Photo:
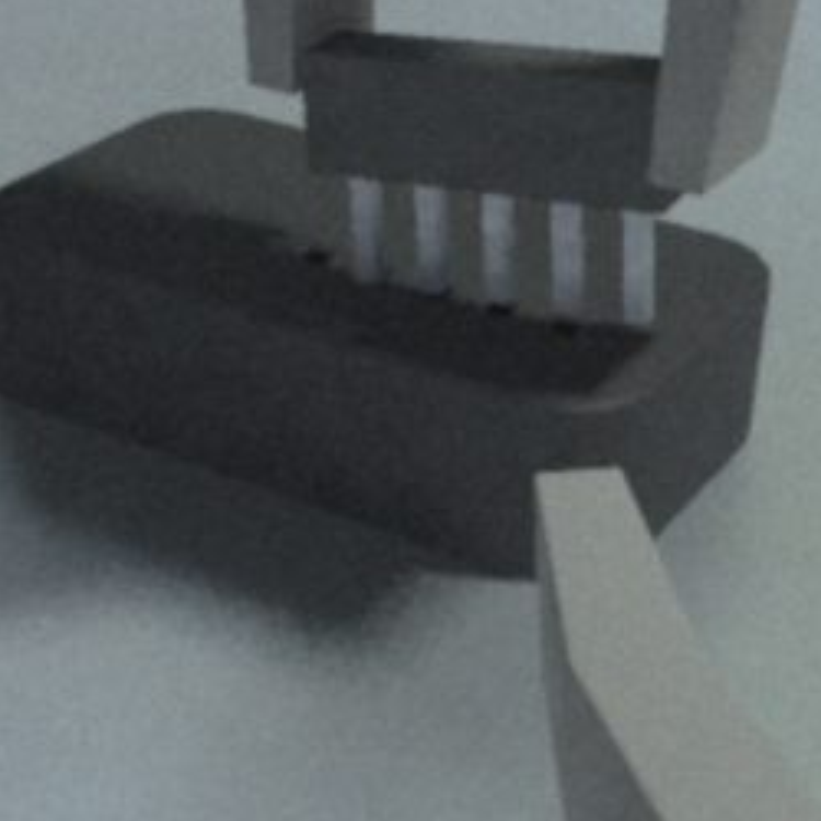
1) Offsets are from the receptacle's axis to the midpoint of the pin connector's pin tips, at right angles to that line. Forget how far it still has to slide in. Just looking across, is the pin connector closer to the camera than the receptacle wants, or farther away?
closer
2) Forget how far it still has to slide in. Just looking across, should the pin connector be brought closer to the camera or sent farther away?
farther away
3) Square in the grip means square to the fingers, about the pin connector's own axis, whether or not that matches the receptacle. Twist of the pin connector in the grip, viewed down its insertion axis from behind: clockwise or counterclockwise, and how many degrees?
Counterclockwise 4°
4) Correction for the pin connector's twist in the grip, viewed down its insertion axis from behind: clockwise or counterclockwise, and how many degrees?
Clockwise 4°
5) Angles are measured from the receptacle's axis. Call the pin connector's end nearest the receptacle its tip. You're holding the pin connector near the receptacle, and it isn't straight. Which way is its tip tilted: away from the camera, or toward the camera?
toward
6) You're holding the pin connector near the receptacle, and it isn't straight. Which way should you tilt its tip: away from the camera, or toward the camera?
away
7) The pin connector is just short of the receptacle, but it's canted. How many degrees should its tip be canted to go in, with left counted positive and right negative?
+5°
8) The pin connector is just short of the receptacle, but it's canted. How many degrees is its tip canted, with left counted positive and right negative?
-5°
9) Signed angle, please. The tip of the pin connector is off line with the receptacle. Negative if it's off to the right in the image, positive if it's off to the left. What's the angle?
-5°
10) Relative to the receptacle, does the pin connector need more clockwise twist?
Yes.
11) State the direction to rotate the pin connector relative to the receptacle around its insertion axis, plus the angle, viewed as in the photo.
clockwise, 4°
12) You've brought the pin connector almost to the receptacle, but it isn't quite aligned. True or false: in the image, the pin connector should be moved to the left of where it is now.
True
